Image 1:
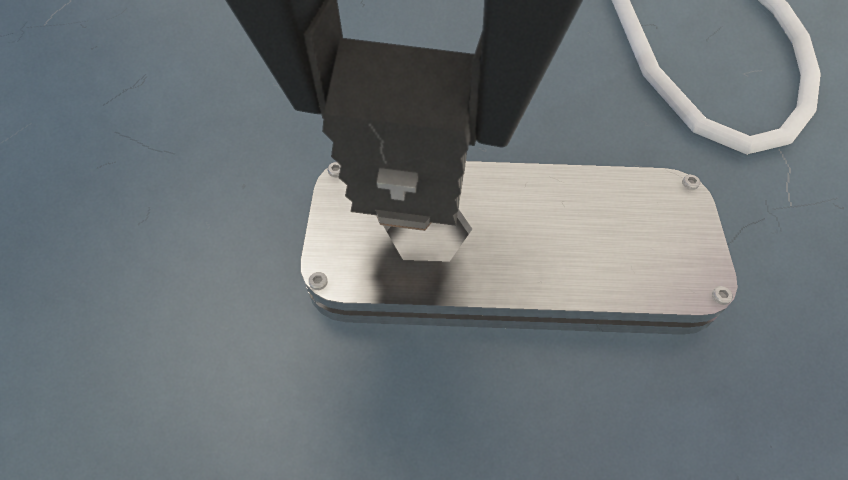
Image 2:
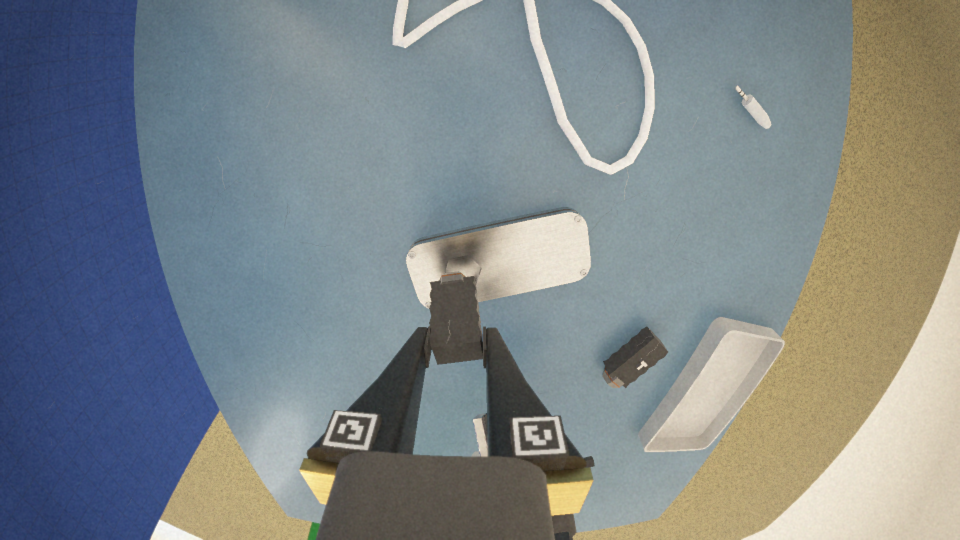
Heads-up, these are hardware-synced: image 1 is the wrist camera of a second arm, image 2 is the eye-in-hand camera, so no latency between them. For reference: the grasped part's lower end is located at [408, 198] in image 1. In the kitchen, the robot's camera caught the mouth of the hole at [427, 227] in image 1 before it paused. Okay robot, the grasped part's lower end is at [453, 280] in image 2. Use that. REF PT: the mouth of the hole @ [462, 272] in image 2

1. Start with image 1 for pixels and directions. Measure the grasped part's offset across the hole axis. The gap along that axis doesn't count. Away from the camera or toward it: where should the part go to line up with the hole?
Toward it

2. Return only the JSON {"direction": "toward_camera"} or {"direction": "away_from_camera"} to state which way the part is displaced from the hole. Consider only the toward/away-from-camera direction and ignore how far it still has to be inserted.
{"direction": "away_from_camera"}
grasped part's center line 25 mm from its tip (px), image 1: [405, 156]
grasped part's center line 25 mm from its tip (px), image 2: [455, 311]
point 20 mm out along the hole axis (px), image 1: [428, 181]
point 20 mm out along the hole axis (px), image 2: [462, 287]

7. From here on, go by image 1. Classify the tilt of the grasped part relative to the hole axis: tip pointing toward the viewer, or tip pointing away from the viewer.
away

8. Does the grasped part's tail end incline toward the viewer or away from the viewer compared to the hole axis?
toward

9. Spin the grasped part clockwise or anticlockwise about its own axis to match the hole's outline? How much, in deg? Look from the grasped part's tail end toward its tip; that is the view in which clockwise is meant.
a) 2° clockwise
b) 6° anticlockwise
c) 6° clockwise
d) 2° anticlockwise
b

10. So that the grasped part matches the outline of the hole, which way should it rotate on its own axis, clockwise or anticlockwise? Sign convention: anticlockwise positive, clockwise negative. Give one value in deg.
6
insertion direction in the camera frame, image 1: [-0.02, 0.55, 0.83]
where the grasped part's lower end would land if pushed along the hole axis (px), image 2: [454, 272]
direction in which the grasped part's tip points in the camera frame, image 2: [-0.09, -0.66, 0.75]
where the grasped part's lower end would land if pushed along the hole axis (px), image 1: [409, 223]

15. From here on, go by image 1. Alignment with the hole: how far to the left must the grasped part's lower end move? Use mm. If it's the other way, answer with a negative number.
-5.0

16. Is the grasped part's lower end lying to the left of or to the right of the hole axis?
left

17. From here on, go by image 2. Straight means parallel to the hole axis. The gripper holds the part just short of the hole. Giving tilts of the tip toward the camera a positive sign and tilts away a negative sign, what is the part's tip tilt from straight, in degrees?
+15°

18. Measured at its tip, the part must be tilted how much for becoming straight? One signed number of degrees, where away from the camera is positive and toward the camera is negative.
+15°
